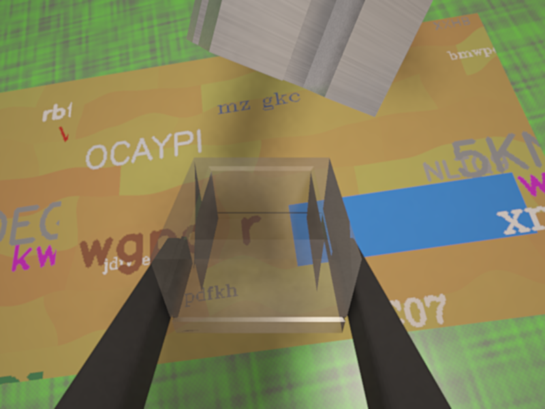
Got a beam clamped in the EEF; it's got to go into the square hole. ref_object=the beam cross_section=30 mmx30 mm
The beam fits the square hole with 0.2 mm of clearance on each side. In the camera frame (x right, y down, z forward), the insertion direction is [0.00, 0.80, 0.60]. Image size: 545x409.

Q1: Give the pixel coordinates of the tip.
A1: (272, 74)
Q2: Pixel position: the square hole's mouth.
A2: (259, 197)
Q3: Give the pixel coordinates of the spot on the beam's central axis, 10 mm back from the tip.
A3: (291, 17)
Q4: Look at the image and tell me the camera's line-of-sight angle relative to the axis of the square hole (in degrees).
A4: 54
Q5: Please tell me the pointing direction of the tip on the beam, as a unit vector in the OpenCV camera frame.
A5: [-0.35, 0.85, 0.39]
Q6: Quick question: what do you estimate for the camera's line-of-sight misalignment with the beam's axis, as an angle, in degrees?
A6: 89
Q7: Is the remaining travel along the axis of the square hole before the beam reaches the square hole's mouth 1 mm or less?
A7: no
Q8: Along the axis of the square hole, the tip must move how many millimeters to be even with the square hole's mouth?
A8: 31 mm
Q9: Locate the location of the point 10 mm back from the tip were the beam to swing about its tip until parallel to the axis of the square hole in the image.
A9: (272, 13)
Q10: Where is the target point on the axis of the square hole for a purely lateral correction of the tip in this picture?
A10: (255, 71)
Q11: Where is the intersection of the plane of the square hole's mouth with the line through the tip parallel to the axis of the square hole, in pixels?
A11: (272, 203)
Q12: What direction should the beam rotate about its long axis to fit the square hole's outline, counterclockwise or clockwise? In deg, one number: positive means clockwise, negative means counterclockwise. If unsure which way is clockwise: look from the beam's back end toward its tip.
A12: 18
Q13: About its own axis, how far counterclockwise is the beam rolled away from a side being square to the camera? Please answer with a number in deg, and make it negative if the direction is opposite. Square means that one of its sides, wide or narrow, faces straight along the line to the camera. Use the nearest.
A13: 21
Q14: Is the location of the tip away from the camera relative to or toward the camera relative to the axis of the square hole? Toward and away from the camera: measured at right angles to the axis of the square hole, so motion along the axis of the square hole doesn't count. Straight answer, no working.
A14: toward
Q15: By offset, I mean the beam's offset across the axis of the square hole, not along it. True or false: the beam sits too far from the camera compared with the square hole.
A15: False
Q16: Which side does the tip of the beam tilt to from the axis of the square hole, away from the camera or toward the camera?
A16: toward
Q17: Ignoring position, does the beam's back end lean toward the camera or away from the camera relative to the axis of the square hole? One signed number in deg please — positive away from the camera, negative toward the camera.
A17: 12
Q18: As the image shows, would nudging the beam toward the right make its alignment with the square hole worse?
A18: Yes
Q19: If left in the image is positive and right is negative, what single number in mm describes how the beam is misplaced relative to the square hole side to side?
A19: -3 mm
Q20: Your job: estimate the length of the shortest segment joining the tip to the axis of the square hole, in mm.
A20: 4
